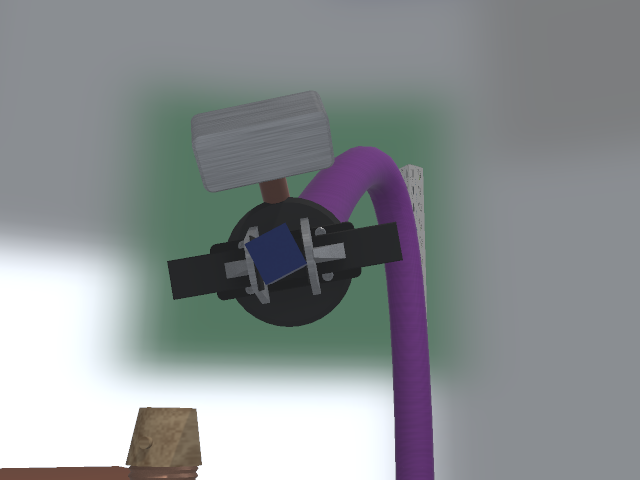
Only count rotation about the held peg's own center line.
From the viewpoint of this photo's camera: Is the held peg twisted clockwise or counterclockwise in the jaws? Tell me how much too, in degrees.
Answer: 18 degrees counterclockwise
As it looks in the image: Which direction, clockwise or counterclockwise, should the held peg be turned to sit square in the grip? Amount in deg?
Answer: 18 degrees clockwise
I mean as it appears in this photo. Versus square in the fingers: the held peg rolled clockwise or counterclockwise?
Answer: Counterclockwise
